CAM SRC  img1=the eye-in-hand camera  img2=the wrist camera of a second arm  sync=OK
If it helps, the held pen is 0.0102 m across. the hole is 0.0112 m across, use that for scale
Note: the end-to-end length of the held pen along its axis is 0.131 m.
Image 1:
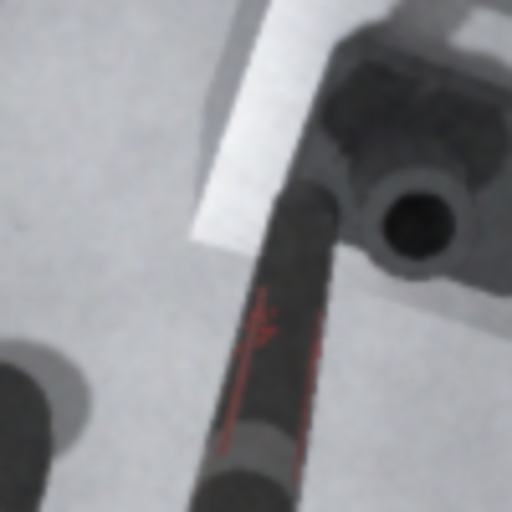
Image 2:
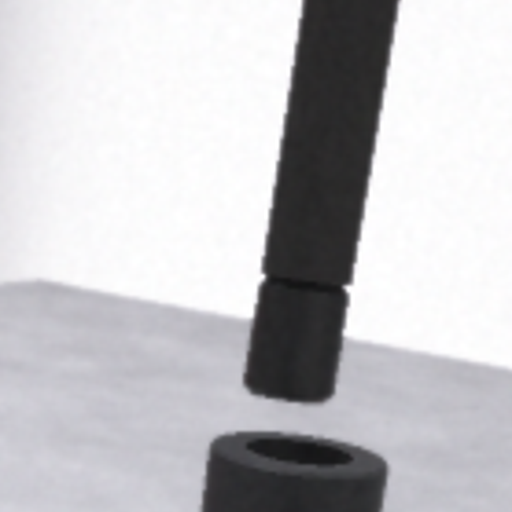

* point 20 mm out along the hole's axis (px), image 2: (328, 255)
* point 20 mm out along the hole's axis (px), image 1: (433, 277)
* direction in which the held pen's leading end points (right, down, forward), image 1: [0.15, -0.53, 0.84]
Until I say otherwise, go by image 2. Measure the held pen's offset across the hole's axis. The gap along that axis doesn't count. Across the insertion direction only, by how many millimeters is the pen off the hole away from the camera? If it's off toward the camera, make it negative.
+17 mm
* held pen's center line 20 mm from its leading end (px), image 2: (316, 215)
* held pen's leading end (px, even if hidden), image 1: (305, 210)
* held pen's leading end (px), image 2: (286, 398)
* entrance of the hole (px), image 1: (418, 225)
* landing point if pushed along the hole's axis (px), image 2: (284, 417)
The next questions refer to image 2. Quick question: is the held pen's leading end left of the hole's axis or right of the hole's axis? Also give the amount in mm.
2 mm left
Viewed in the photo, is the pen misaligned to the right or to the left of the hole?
Left
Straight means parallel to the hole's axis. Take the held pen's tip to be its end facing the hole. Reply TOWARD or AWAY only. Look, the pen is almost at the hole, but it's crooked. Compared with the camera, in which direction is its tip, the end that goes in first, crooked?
TOWARD
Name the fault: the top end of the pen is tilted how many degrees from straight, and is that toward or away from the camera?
6 degrees away from the camera
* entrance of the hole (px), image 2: (299, 451)
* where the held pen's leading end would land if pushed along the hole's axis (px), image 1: (305, 205)
